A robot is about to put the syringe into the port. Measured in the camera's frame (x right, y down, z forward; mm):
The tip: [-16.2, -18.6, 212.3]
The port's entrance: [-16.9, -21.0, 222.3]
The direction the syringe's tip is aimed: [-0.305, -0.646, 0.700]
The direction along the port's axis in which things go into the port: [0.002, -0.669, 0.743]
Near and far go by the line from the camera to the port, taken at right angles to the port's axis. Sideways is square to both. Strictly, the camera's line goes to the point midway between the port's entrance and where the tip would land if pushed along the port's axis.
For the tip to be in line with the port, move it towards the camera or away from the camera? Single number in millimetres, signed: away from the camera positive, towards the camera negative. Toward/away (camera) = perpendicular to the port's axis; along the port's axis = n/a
5.0
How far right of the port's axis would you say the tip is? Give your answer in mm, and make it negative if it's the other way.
0.1
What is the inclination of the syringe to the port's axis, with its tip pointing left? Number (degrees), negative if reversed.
17.8
